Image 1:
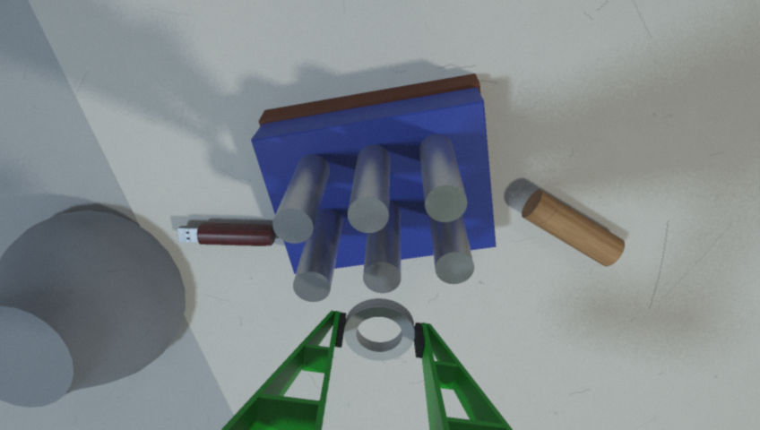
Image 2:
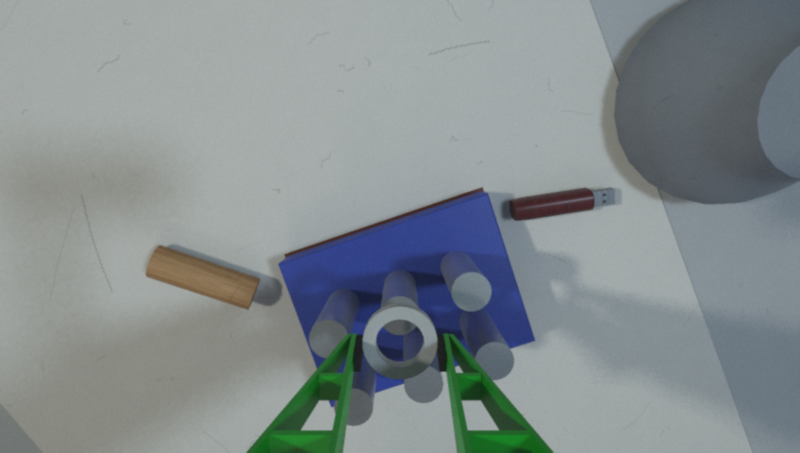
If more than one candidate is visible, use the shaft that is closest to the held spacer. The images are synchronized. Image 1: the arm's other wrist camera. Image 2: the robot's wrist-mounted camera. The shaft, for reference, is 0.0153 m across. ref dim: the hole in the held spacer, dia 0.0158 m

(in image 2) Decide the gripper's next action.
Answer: It's lined up and straight, so push it straight on.
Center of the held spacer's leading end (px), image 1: (379, 325)
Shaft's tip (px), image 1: (382, 277)
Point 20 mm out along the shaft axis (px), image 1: (380, 310)
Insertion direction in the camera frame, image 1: [0.03, -0.48, 0.87]
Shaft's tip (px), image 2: (399, 315)
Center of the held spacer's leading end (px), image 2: (400, 338)
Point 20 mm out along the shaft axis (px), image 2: (399, 331)
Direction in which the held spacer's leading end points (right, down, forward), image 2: [0.00, -0.11, 0.99]
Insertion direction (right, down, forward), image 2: [0.00, -0.11, 0.99]
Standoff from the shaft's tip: 27.6 mm
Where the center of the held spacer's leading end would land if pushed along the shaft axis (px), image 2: (400, 315)
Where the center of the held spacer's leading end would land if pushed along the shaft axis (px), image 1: (381, 278)
